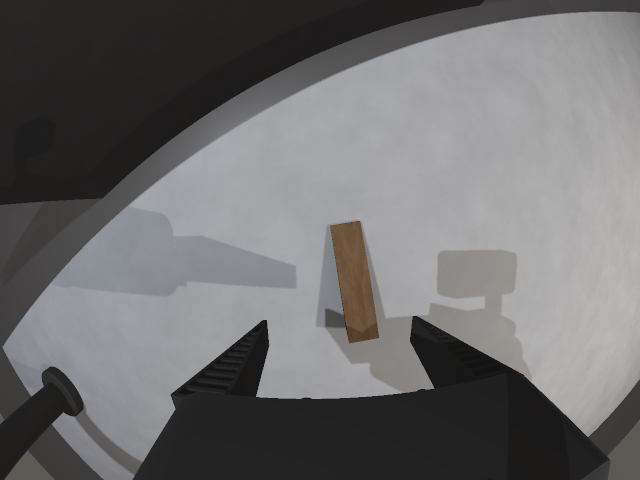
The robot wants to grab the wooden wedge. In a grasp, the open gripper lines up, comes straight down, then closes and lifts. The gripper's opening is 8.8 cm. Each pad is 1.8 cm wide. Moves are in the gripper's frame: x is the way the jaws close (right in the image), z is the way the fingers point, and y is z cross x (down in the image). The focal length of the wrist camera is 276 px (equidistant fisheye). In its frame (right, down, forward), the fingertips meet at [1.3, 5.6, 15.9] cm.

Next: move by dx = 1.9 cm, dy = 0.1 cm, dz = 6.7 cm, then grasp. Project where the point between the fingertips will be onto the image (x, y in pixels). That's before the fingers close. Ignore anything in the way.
[357, 295]

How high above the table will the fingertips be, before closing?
1.4 cm

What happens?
It's held firmly, and lifts cleanly.

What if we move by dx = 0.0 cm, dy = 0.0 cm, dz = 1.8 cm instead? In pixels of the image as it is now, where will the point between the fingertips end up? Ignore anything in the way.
[338, 320]

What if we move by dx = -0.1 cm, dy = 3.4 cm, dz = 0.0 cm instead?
[338, 377]

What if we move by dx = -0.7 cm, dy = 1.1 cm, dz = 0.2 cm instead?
[328, 347]

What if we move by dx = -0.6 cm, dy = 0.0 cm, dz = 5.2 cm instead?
[327, 301]
